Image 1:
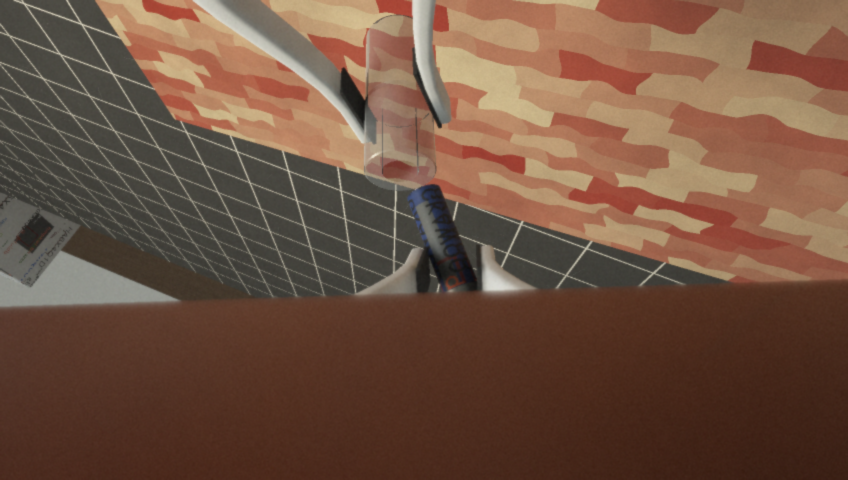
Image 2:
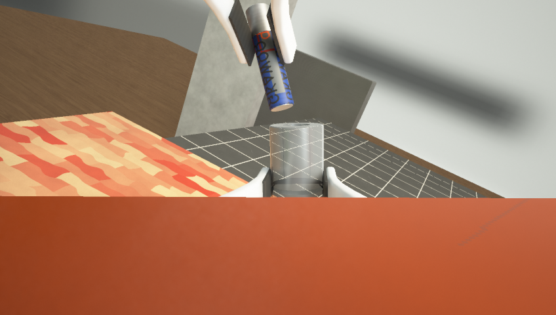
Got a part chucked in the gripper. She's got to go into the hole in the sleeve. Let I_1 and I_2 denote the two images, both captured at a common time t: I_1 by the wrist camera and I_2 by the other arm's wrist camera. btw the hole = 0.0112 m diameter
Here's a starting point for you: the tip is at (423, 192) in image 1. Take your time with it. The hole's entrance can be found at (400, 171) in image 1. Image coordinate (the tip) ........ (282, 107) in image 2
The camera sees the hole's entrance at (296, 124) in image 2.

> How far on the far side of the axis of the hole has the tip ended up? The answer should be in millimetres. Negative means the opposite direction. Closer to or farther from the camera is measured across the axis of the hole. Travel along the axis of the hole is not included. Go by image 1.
1.5
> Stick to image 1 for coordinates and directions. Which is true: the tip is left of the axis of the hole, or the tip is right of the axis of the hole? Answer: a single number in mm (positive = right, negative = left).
6.8
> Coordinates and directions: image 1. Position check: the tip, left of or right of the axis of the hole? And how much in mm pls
Right, 6.8 mm
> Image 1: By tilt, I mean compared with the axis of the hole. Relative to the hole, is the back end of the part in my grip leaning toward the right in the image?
Yes
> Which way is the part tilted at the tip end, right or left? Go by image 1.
Left
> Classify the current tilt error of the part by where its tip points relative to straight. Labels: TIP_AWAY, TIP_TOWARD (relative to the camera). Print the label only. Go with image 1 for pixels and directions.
TIP_TOWARD
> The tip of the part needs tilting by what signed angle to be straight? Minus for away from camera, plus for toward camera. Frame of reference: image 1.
-9°
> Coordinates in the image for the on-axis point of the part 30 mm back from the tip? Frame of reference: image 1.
(459, 283)
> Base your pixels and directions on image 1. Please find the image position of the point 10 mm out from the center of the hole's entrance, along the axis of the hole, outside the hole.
(400, 199)
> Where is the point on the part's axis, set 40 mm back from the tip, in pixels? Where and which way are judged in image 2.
(259, 18)
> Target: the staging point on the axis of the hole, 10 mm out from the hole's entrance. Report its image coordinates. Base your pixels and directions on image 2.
(295, 99)
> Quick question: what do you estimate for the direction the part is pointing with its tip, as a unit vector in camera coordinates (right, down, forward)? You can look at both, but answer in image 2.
[0.24, 0.97, -0.08]
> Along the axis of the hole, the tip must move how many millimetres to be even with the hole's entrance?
6.8 mm
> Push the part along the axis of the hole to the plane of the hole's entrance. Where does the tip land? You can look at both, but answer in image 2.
(282, 124)
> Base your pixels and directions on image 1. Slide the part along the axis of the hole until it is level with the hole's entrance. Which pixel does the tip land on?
(422, 173)
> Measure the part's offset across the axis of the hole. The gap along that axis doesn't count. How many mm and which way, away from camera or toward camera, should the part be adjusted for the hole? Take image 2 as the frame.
3.9 mm toward the camera.
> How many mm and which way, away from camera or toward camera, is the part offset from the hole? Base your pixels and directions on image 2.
3.9 mm away from the camera.
